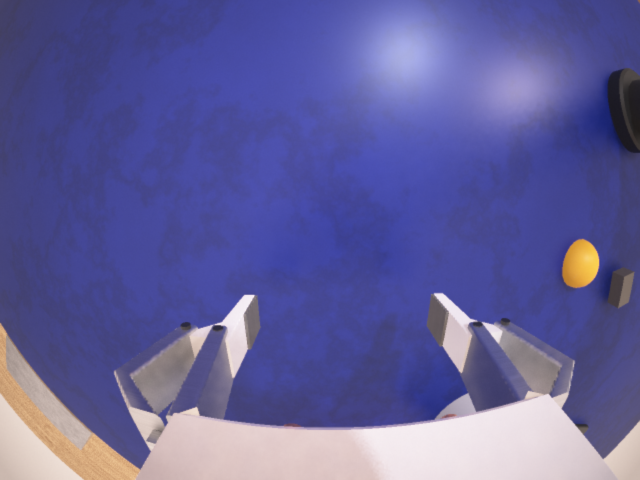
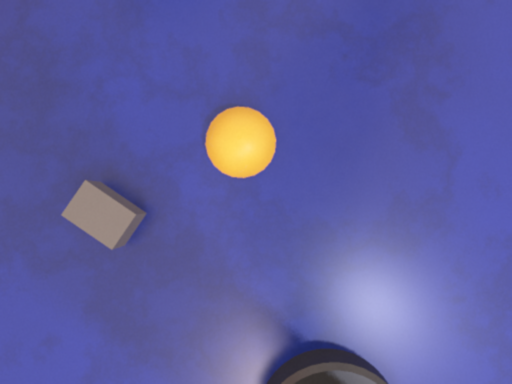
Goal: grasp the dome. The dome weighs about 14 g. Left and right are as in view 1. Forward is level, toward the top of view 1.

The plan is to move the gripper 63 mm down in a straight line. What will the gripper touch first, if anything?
The table
